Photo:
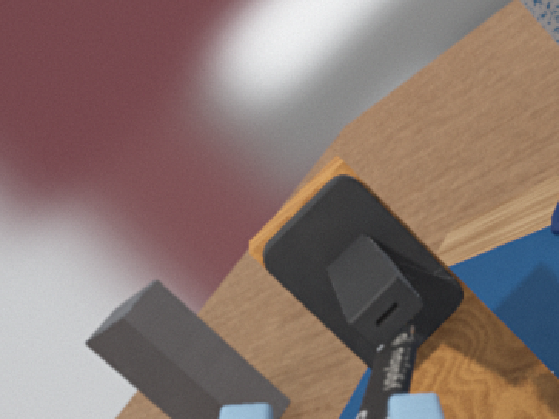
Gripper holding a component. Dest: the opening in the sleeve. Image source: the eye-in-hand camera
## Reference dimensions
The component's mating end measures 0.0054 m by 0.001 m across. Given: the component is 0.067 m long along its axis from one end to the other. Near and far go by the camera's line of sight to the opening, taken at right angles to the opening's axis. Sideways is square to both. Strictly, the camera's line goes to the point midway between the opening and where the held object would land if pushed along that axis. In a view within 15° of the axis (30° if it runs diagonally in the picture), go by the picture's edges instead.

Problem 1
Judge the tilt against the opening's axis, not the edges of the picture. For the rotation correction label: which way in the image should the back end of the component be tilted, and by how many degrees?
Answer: Right, 18°
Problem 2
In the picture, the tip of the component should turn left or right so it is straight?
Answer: left
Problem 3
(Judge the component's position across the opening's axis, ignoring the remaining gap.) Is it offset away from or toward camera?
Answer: Away
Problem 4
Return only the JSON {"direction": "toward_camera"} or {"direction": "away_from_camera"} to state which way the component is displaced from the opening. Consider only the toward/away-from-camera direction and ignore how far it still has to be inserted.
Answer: {"direction": "away_from_camera"}
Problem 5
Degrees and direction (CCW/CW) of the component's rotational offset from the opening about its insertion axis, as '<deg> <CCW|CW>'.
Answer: 10 CW
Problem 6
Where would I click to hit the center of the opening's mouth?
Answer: (387,314)
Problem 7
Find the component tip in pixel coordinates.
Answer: (401,332)
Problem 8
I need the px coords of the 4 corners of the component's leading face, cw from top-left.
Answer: (388,337), (412,323), (415,328), (391,341)
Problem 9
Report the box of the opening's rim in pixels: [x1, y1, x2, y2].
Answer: [374, 301, 400, 327]
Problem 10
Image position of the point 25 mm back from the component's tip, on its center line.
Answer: (384,402)
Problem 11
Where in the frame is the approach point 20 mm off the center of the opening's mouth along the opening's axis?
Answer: (409,352)
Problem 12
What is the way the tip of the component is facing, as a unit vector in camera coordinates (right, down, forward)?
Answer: [0.15, -0.22, 0.96]
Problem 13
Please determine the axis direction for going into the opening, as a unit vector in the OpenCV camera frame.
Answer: [-0.15, -0.12, 0.98]
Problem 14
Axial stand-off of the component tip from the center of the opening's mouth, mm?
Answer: 1 mm
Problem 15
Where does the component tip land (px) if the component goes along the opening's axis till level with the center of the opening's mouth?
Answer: (400,330)
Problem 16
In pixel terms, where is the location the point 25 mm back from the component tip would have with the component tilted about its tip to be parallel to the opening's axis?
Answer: (434,386)
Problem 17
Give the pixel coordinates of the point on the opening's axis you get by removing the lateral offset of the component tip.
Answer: (388,317)
